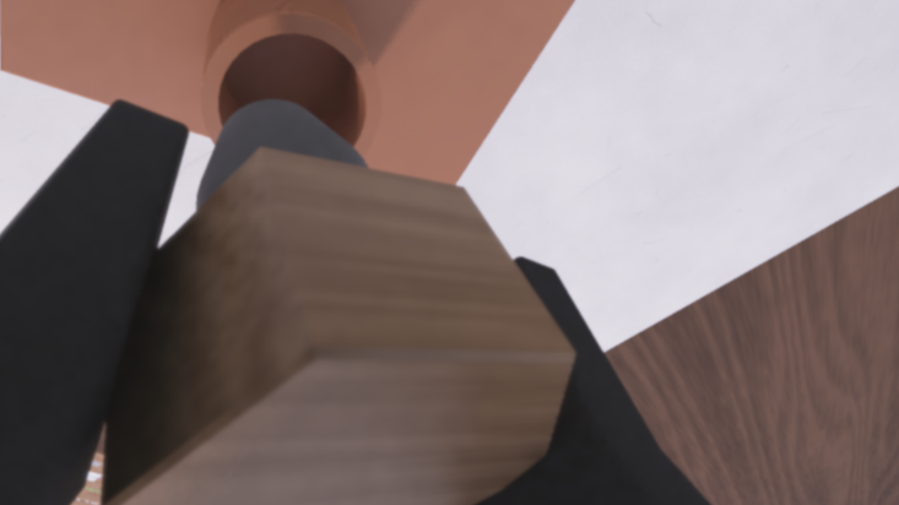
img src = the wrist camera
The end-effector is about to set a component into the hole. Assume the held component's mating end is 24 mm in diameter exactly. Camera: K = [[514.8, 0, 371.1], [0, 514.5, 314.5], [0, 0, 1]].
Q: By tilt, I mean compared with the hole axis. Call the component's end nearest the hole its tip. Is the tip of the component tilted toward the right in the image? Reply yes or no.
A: no
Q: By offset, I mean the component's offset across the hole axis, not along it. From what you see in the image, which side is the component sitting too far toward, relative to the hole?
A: The left
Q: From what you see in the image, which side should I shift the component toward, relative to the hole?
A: The right
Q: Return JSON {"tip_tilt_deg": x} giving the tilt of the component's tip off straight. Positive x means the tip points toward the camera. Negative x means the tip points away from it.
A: {"tip_tilt_deg": 2}
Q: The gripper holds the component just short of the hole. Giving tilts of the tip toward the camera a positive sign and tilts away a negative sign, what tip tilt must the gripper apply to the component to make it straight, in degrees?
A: -2°
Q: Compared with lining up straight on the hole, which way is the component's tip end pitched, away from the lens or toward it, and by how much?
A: Toward the lens, 2°
